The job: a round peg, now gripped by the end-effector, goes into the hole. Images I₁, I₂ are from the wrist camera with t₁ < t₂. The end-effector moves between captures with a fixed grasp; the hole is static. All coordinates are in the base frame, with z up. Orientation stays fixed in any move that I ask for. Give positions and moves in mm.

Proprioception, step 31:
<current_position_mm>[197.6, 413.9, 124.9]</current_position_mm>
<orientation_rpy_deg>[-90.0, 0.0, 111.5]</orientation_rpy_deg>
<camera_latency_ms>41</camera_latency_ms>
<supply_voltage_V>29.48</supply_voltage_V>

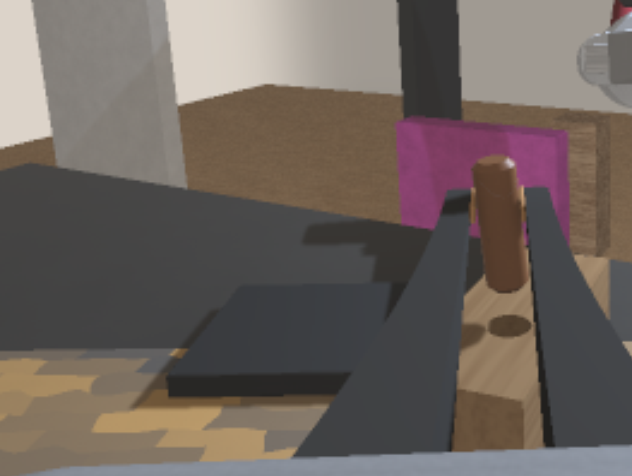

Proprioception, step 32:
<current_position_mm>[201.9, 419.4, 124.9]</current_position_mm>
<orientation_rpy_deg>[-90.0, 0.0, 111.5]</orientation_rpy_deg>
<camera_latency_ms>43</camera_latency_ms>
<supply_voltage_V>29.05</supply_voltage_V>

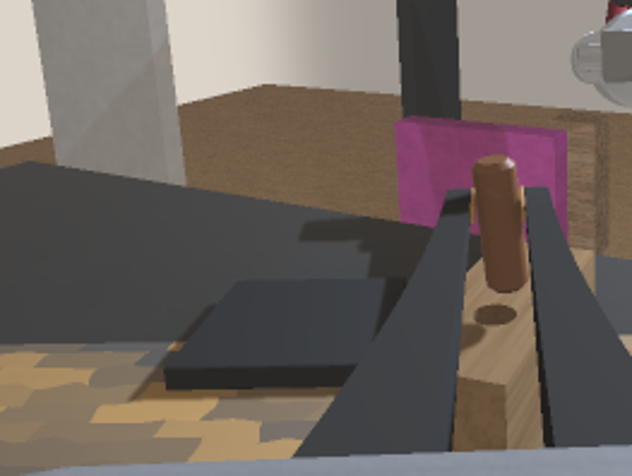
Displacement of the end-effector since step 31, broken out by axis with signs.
[4.3, 5.5, 0.0]
